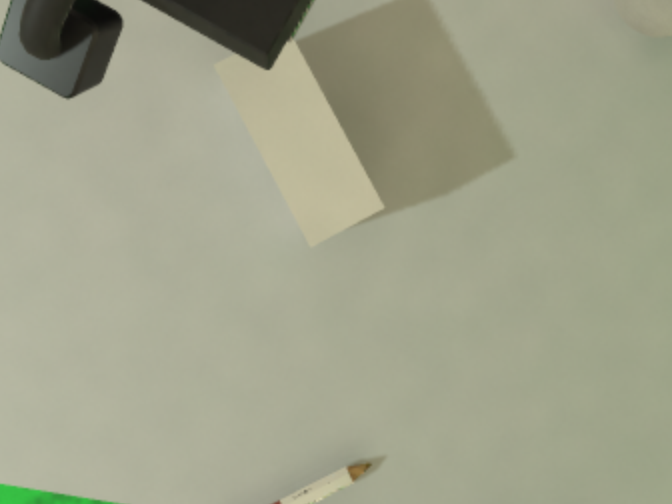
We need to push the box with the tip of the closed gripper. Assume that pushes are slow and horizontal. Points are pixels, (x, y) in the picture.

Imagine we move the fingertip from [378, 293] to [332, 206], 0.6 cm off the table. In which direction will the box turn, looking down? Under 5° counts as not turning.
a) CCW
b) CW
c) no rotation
c
